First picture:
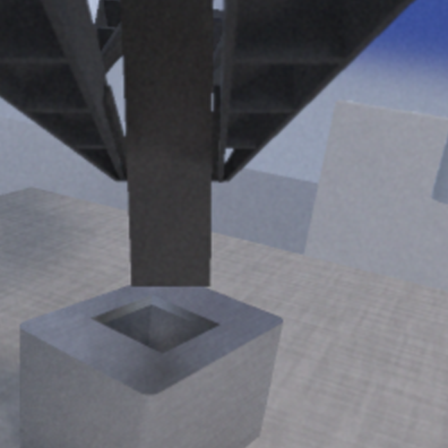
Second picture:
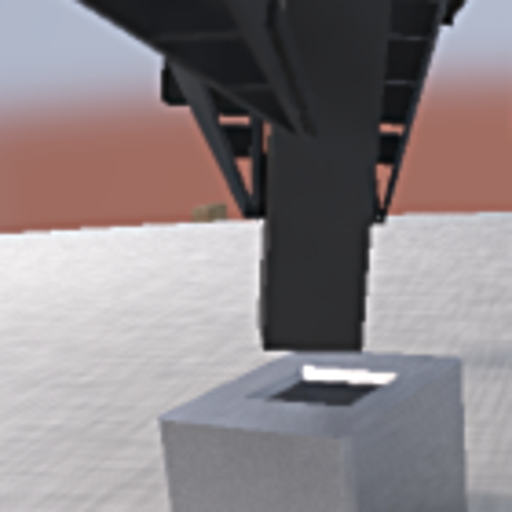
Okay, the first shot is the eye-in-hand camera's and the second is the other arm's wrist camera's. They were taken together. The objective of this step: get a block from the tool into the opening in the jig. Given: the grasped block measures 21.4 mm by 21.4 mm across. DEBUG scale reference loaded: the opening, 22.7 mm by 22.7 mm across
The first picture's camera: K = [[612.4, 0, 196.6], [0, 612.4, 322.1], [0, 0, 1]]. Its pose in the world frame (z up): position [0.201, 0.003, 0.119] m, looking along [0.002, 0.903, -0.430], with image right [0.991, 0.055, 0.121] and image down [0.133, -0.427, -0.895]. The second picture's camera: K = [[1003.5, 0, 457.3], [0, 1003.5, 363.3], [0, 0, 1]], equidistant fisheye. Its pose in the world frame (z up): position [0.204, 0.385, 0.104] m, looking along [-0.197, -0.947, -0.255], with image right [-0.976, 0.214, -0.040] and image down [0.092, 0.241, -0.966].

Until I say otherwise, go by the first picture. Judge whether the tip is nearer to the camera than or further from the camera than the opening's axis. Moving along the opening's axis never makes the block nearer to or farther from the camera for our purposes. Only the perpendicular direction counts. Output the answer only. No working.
Further

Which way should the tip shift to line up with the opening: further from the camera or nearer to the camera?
Nearer

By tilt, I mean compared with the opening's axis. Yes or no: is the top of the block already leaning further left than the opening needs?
yes

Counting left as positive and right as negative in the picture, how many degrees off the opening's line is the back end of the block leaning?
7°

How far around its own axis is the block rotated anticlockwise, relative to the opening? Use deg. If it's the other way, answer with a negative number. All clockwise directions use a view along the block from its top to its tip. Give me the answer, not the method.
36

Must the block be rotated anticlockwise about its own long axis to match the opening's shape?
No

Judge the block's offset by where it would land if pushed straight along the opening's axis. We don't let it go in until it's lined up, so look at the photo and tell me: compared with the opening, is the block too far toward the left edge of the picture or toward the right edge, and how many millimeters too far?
Toward the right edge, 3.3 mm

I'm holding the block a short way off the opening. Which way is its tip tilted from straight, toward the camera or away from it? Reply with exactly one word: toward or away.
toward
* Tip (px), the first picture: x=173, y=275
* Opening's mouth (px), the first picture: x=156, y=321
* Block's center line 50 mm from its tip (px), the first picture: x=170, y=87
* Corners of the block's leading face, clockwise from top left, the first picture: x=139, y=265, x=210, y=265, x=210, y=287, x=131, y=286
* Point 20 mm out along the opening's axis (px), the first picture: x=163, y=255
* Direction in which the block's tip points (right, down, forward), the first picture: [0.00, 0.93, 0.36]
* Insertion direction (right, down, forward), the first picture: [-0.12, 0.89, 0.43]
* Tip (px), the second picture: x=307, y=338
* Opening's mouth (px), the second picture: x=323, y=385
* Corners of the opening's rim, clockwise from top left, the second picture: x=255, y=396, x=305, y=370, x=388, y=376, x=344, y=403
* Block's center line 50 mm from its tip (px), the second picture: x=323, y=112
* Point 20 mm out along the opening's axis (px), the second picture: x=317, y=300
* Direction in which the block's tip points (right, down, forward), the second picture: [-0.10, 0.95, 0.30]
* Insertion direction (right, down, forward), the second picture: [0.04, 0.97, 0.25]
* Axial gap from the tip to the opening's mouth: 12.7 mm
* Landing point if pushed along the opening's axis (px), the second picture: x=312, y=392
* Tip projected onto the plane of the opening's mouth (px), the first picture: x=168, y=315

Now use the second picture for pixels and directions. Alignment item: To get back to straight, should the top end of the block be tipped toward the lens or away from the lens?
The top end should be tipped 4° away from the lens.

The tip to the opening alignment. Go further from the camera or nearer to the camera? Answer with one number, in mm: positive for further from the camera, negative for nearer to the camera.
5.2

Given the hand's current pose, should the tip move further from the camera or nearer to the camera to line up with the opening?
Further
